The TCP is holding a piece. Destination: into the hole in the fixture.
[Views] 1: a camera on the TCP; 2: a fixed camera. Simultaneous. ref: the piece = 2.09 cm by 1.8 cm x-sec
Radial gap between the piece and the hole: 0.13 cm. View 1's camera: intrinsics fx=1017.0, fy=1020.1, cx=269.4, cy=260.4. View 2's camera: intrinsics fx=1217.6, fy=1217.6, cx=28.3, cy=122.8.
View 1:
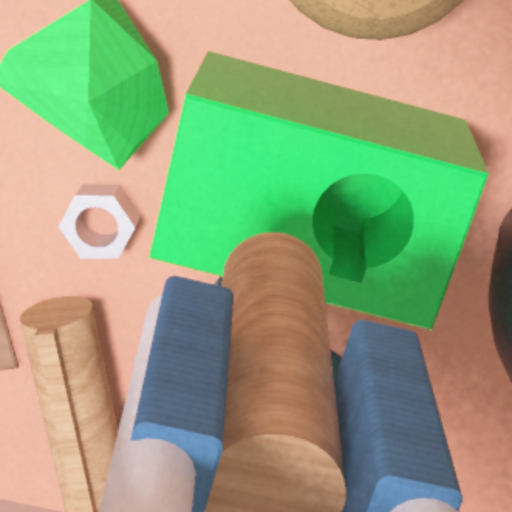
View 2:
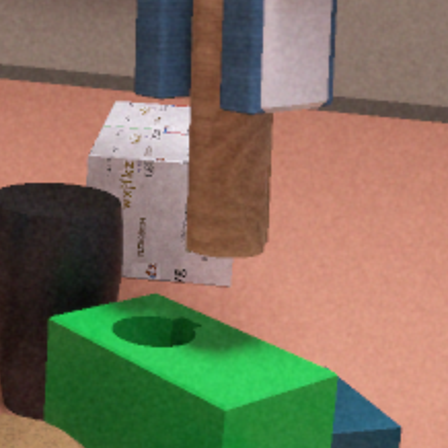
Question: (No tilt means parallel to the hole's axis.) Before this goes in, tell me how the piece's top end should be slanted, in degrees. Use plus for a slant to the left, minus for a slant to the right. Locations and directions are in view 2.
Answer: -2.4°
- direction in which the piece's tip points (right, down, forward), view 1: [0.00, -0.41, 0.91]
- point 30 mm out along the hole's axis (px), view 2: [161, 212]
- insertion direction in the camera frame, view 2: [-0.04, 0.98, 0.20]
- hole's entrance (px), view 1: [363, 221]
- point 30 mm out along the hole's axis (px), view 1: [367, 284]
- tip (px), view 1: [272, 278]
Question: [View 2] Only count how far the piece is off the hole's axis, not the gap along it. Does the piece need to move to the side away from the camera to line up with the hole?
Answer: Yes
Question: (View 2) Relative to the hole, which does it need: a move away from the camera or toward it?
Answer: away
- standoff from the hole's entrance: 24.9 mm
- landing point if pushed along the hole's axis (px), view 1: [279, 227]
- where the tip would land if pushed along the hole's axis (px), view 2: [217, 348]
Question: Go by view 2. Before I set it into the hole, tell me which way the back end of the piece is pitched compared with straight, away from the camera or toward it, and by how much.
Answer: Away from the camera by 2.3°
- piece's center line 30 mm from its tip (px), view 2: [229, 120]
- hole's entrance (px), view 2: [153, 331]
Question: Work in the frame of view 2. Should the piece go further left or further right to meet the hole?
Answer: left
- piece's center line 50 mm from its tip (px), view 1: [273, 435]
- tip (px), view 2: [225, 247]
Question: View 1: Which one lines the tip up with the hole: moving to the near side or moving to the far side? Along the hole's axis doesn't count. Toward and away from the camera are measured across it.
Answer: near side
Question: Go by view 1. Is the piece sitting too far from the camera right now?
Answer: Yes
